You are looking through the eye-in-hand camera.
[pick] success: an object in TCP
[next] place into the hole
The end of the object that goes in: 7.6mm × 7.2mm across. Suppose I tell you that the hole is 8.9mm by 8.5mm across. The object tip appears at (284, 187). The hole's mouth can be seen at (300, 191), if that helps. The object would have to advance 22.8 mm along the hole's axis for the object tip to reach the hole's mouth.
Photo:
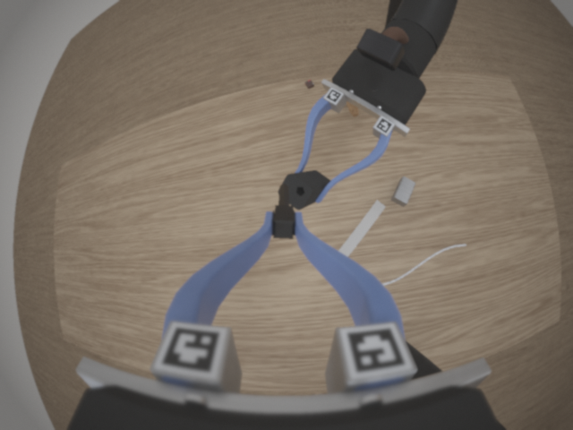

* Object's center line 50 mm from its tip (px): (283, 209)
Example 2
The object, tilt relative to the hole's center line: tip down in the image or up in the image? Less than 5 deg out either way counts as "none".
Up
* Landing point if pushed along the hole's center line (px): (295, 184)
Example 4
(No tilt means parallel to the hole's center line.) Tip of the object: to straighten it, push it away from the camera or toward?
Toward
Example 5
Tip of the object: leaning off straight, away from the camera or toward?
Away
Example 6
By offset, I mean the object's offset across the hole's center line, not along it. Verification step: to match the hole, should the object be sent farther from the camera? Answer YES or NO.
NO
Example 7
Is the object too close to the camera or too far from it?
Too far
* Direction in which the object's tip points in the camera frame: [-0.02, -0.39, 0.92]
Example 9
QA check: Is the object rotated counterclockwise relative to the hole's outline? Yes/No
Yes
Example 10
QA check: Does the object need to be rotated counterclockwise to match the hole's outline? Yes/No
No
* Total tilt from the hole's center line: 29 deg
